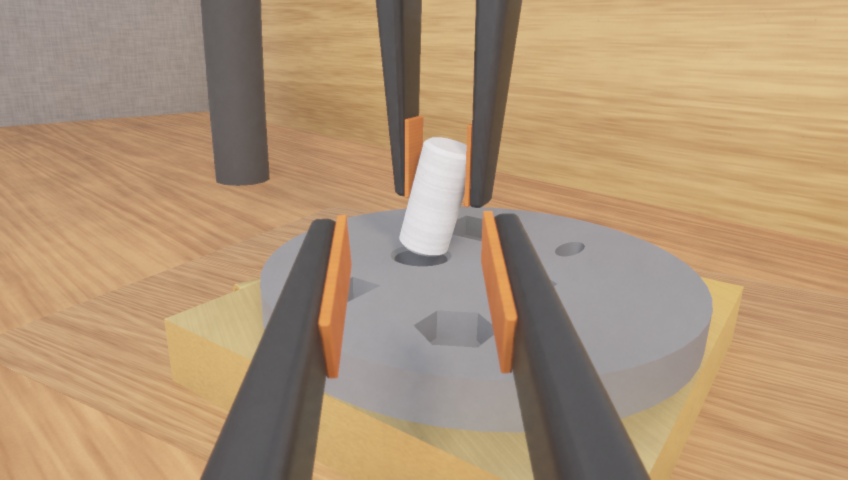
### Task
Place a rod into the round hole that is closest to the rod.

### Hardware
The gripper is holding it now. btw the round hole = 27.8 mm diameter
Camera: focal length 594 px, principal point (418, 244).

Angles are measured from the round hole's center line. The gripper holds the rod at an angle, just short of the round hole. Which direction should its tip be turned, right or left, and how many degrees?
Right, 13.0 degrees
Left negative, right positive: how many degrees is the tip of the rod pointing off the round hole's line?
-13.0°
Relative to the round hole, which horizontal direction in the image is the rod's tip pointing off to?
Left
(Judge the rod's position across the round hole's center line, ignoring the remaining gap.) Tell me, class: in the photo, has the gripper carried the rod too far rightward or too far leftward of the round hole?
It has carried it too far rightward.
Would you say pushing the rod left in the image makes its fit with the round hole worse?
No
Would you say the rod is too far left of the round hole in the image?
No
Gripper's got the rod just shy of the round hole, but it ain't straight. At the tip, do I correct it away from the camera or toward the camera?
Toward
